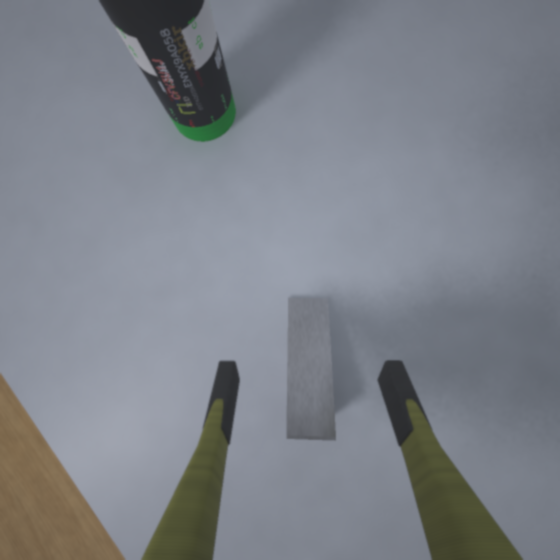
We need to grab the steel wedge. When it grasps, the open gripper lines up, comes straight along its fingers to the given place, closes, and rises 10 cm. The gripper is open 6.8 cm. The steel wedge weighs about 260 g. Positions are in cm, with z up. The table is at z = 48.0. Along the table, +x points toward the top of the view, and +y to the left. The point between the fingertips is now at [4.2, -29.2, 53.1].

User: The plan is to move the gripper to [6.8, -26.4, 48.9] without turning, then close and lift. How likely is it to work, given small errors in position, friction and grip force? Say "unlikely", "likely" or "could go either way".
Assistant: unlikely

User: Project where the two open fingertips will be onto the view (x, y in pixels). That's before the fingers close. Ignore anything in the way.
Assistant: [209, 313] and [310, 312]

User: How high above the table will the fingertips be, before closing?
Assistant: 0.9 cm
